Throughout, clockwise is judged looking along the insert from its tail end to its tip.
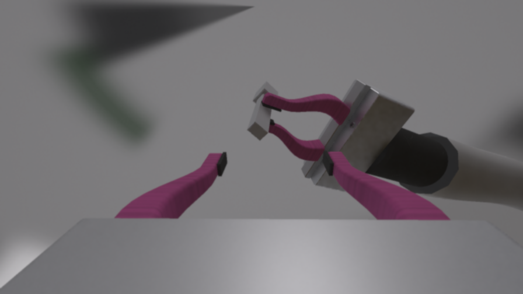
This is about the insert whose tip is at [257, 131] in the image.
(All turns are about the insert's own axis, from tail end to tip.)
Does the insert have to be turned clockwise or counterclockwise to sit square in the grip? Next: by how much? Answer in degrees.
19° clockwise

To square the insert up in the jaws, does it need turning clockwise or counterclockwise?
clockwise
